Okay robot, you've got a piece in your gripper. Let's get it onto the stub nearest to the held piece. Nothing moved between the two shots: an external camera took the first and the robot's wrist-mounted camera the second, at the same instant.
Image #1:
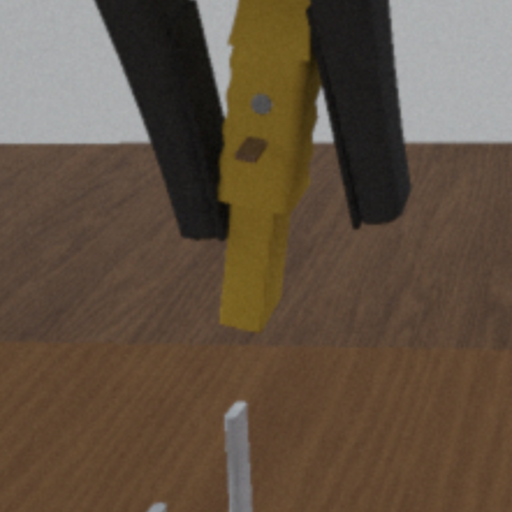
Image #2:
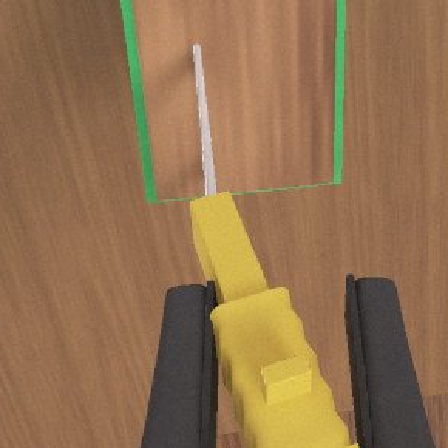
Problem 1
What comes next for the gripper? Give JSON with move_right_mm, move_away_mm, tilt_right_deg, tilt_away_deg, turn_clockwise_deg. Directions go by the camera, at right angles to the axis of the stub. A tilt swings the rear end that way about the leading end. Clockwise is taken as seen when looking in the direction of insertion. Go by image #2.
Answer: {"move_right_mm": 0.5, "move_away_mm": 9.3, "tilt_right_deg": -11, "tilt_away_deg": -9, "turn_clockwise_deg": 1}

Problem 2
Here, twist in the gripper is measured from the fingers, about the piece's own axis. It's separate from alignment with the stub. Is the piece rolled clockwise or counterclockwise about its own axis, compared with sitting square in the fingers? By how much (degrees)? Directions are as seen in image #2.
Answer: 2° clockwise

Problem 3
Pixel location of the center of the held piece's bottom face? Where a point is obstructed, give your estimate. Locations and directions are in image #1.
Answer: (250, 311)

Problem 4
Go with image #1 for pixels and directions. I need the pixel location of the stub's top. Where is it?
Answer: (235, 409)

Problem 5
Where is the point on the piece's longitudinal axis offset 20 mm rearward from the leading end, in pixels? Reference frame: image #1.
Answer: (265, 173)

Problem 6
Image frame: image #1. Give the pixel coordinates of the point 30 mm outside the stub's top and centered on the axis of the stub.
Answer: (222, 174)

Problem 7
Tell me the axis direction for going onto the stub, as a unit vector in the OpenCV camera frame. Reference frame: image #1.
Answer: [0.04, 0.99, 0.14]

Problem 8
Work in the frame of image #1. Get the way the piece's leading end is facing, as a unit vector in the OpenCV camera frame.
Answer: [-0.13, 0.93, 0.33]

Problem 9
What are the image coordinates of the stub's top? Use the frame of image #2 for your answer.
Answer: (214, 223)

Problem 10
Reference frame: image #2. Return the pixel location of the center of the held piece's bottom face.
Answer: (210, 216)

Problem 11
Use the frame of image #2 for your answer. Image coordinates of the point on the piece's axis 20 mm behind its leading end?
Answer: (256, 337)

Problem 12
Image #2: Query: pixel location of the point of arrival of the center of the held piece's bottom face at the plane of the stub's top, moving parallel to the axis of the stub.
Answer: (206, 175)

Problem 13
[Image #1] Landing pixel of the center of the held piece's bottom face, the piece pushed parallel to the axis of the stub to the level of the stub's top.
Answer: (253, 380)

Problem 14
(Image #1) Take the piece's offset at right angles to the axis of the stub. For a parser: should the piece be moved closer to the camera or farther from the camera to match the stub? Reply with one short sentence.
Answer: It should be moved closer to the camera.

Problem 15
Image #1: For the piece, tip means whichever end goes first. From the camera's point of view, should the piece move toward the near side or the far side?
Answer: Toward the near side.

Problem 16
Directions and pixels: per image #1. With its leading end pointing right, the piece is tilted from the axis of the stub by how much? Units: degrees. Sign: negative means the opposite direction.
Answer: -8

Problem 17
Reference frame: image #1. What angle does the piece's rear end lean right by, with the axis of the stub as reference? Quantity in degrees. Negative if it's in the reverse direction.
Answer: 8
